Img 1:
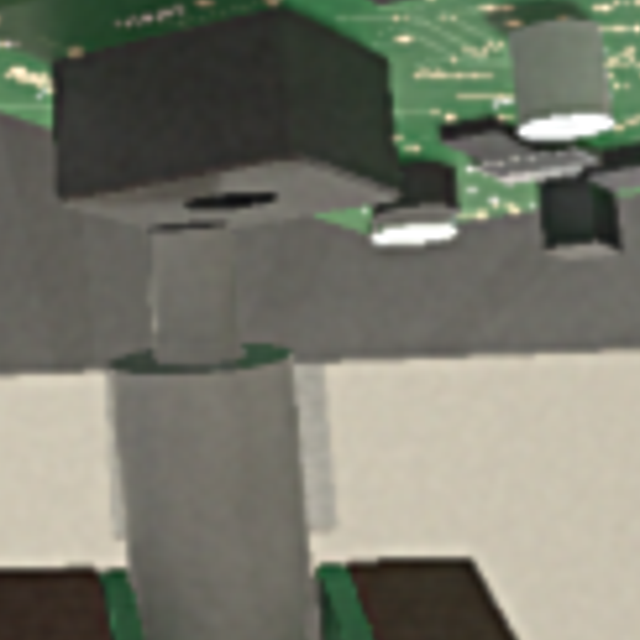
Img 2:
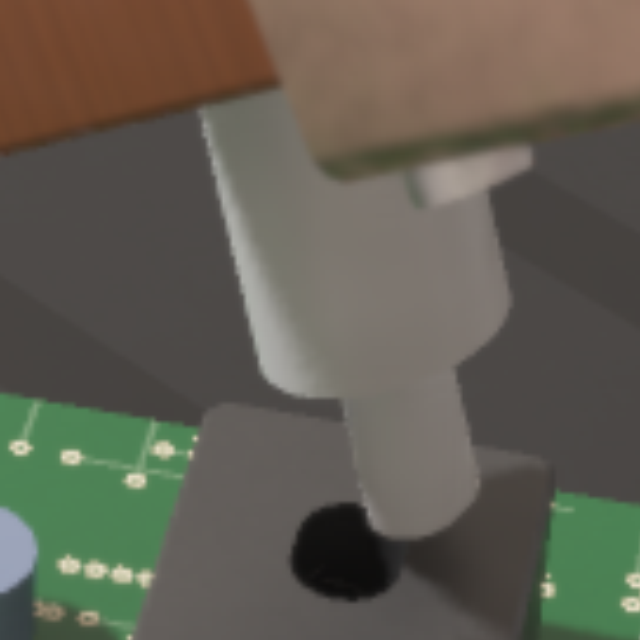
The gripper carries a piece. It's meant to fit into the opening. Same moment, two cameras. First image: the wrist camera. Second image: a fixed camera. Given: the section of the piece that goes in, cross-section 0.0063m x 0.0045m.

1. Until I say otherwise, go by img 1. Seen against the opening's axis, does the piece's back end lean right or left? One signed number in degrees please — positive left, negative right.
-1
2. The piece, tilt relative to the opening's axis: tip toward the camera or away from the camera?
toward
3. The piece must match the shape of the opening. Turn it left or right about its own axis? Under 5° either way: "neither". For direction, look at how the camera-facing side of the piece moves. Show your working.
Across its tip, its midline runs from (144, 228) to (230, 223)
Matched to the opening, that would run from (149, 226) to (225, 225)
So it's rolled about 21° right
=> left
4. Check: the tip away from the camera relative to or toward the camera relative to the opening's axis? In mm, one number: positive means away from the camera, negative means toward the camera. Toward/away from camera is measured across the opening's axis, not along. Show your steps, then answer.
Img 1: tip at (187, 226), opening at (230, 201)
Img 2: tip at (425, 506), opening at (349, 551)
Let g be the gap along the axis, d the offset away from img 1's camera, and s the offset to the right in img 1
s ≈ -3.2 mm
In img 1 it looks 1.6 mm out along the axis: 0.98 g + 0.22 d = 1.6
In img 2 it looks 3.5 mm across the axis (right is positive): -0.81 d - 0.59 s = 3.5
Solving: g = 2.1 mm, d = -2.0 mm
=> -2.0
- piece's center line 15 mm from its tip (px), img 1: (206, 428)
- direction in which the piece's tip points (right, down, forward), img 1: [-0.10, -0.99, -0.06]
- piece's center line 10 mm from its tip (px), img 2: (384, 324)
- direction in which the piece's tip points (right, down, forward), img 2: [0.22, 0.92, 0.34]
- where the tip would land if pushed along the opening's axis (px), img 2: (422, 539)
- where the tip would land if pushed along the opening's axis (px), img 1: (185, 198)
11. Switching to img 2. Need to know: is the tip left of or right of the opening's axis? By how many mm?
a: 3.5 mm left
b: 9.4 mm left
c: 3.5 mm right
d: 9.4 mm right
c
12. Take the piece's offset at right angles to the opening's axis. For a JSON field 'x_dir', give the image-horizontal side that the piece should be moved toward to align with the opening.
left
